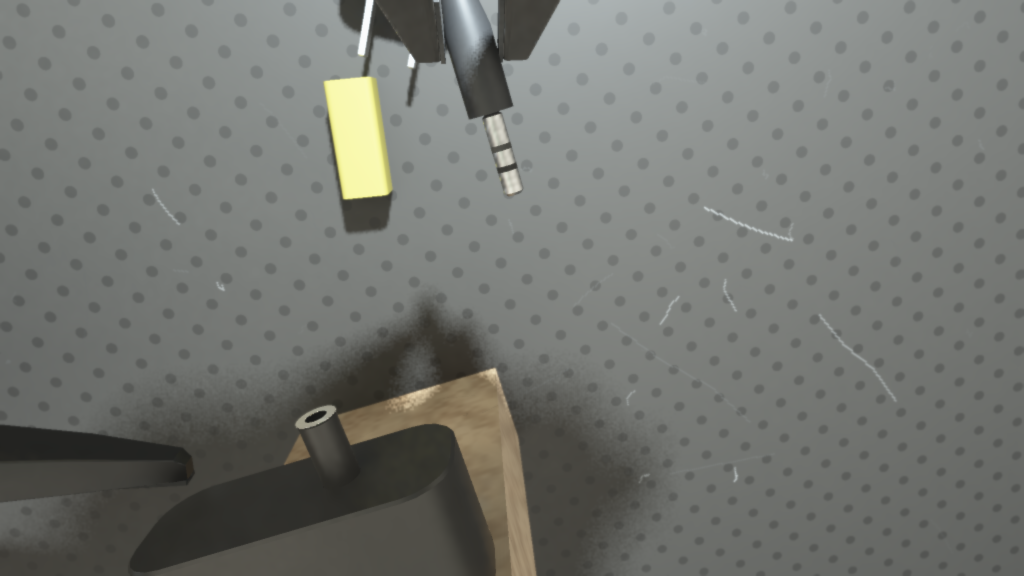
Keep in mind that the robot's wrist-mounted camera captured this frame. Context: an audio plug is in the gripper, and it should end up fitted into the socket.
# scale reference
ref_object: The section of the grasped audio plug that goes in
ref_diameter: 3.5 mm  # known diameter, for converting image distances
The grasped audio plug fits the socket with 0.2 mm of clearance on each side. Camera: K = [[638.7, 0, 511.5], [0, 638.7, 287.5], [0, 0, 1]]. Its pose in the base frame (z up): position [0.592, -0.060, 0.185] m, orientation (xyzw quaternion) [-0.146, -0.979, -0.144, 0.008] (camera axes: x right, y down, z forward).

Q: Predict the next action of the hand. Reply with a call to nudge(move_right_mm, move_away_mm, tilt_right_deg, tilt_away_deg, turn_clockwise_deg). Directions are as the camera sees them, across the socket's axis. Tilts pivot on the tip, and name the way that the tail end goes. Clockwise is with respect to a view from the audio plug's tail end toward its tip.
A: nudge(-44.3, -1.8, 0, 0, 0)
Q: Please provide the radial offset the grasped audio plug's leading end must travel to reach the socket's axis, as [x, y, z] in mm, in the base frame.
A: [43.3, 0.0, 9.8]
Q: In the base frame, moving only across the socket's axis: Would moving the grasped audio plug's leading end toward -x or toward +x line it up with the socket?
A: +x
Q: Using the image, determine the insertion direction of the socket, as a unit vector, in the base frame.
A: [0.00, 1.00, 0.00]
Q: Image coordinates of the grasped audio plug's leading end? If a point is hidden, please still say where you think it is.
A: (514, 194)
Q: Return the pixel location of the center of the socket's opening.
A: (315, 416)
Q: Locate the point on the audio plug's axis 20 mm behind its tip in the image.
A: (480, 76)
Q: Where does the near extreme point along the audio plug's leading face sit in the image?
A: (516, 194)
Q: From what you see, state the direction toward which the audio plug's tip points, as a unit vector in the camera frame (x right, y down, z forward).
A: [0.28, 0.92, 0.28]
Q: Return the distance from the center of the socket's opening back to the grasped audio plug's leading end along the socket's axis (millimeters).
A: 25
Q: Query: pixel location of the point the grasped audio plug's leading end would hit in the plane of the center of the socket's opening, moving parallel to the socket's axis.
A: (553, 324)
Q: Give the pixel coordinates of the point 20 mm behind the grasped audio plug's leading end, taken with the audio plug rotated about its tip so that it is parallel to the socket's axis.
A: (480, 76)
